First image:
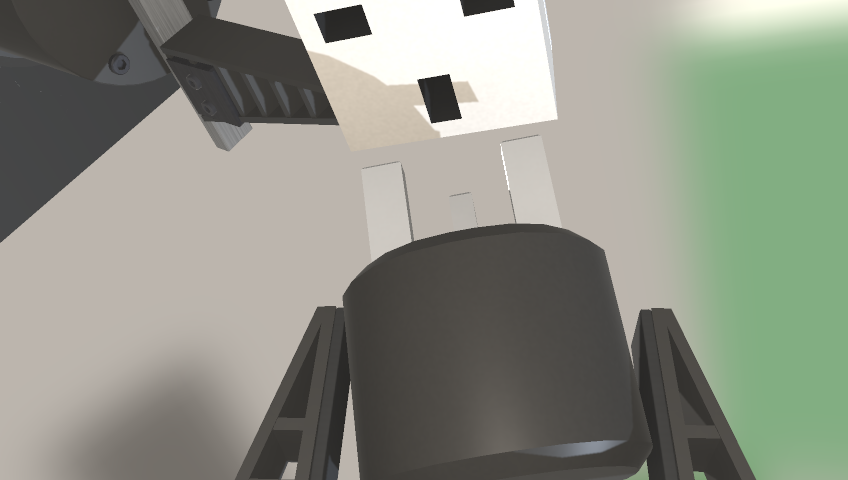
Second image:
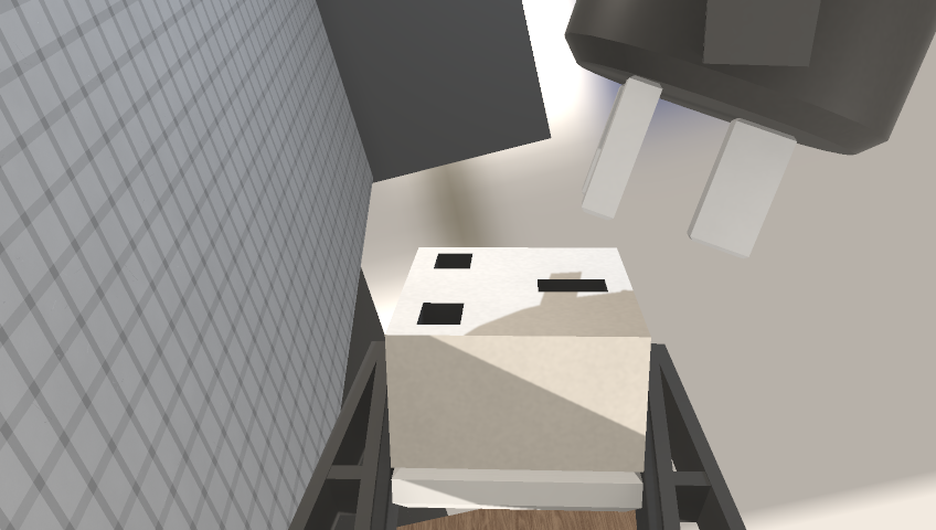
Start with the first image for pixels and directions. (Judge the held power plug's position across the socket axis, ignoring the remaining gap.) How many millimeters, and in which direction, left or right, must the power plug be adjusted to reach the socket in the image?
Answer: 6 mm, left

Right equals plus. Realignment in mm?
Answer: -6 mm

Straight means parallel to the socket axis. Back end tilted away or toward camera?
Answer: away

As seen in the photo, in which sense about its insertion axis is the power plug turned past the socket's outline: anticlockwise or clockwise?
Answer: clockwise

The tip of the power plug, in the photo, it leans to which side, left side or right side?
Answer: left

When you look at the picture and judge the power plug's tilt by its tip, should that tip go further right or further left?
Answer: The tip should go further right.

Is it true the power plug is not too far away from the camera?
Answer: No
